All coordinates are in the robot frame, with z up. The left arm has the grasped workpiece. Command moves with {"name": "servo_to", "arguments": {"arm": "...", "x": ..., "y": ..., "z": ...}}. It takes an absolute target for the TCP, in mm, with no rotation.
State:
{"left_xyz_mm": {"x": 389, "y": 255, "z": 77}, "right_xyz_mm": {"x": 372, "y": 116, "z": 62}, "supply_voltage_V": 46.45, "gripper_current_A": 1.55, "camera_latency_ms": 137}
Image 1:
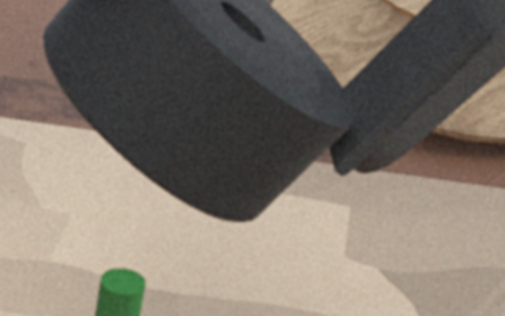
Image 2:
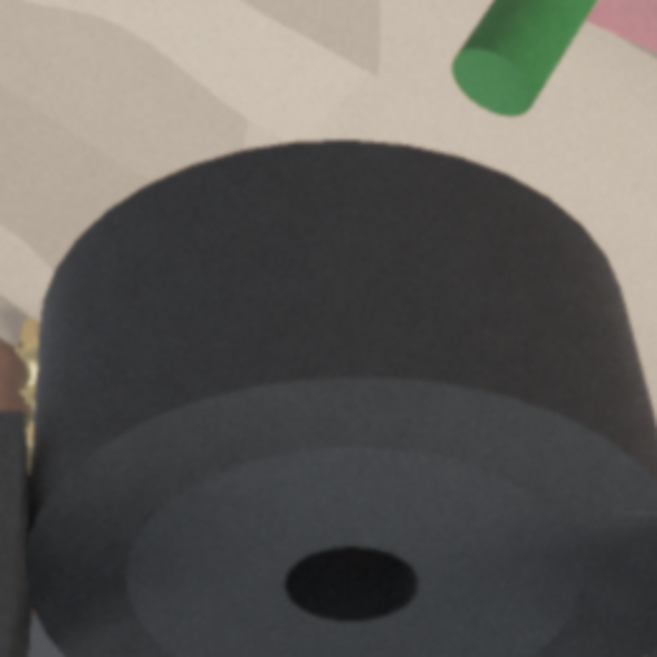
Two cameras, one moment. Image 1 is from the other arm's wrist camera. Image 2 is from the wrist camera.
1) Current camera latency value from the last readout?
137 ms
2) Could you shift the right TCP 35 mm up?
{"name": "servo_to", "arguments": {"arm": "right", "x": 372, "y": 116, "z": 97}}
